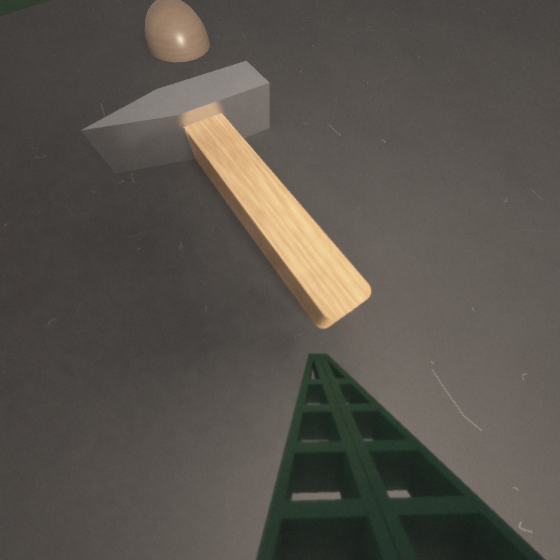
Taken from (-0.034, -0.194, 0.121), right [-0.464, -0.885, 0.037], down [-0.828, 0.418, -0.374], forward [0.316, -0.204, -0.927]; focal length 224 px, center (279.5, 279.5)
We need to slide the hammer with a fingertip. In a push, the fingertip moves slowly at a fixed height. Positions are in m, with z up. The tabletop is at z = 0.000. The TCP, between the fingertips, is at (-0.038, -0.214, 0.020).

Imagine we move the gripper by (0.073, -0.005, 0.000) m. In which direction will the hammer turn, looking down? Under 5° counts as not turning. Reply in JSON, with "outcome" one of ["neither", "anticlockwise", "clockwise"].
{"outcome": "neither"}

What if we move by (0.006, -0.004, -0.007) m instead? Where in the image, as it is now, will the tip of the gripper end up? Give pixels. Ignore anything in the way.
(316, 342)

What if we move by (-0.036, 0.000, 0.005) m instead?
(372, 451)

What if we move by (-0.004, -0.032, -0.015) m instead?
(369, 335)

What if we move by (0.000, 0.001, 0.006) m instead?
(318, 357)

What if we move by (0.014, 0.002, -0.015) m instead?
(294, 335)

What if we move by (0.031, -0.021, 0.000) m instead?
(322, 277)

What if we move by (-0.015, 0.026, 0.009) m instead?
(281, 434)

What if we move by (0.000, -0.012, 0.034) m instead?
(374, 330)
